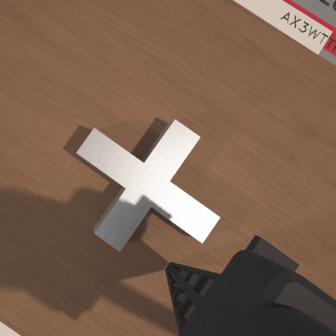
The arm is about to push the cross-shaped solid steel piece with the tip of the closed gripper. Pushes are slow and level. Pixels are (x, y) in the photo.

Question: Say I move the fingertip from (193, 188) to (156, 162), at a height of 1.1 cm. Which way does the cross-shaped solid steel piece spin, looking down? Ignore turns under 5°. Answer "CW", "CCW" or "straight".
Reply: CCW
